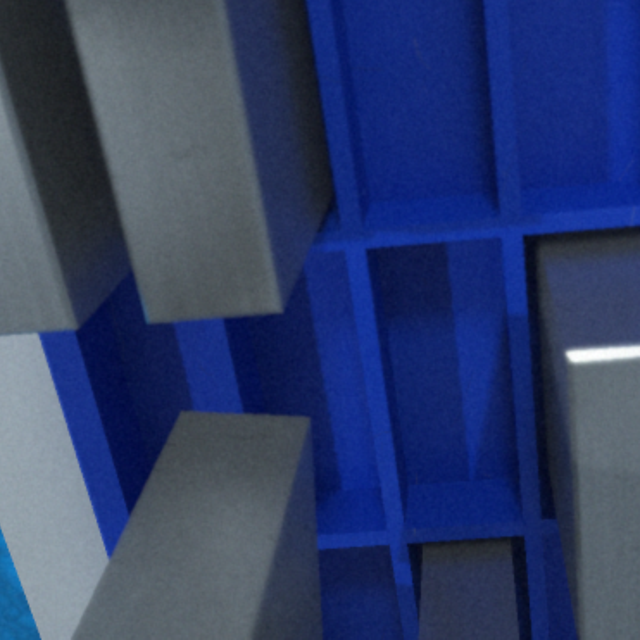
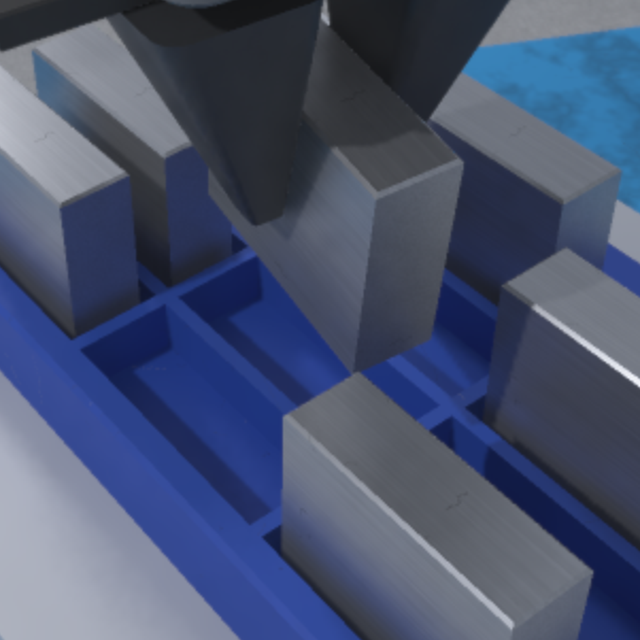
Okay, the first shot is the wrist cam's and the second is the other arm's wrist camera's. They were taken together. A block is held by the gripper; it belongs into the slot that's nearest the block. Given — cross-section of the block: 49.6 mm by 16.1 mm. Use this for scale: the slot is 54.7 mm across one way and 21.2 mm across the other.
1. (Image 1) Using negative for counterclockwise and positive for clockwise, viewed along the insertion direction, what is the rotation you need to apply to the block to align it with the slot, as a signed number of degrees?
-7°
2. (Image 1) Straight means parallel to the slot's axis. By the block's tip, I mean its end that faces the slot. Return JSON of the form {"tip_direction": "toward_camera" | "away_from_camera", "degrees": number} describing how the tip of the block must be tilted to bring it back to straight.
{"tip_direction": "away_from_camera", "degrees": 7}
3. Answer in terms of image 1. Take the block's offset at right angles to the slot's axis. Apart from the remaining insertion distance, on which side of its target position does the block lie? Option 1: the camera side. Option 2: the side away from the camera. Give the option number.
2
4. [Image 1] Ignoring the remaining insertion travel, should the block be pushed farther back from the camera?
No.
